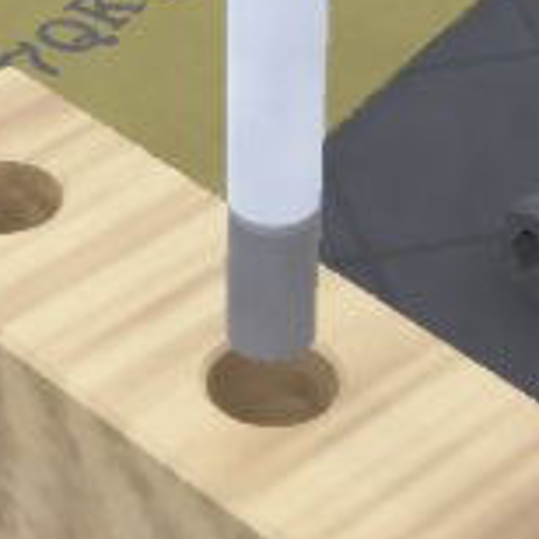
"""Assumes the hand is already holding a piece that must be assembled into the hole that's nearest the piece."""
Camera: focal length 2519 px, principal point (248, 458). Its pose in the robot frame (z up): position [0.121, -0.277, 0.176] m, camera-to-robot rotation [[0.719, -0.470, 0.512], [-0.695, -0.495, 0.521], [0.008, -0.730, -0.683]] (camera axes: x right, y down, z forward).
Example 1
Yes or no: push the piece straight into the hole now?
Yes. It's lined up and straight, so guide it straight in.
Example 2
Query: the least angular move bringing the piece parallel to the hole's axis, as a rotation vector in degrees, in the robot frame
[0, 0, 0]
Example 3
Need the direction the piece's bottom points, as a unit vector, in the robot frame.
[0.00, 0.00, -1.00]
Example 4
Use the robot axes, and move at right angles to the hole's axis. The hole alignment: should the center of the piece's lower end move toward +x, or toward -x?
-x
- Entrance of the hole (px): (272, 377)
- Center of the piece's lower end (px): (270, 341)
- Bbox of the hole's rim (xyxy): [206, 334, 338, 421]
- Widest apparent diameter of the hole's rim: 133 px
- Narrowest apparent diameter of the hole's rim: 87 px
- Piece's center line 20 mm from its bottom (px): (275, 137)
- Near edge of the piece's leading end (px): (270, 362)
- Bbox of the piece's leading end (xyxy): [239, 321, 302, 362]
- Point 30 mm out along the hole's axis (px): (278, 65)
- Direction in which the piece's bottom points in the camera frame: [-0.01, 0.73, 0.68]
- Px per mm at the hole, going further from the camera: 8.2
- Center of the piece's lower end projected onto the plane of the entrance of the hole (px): (270, 368)
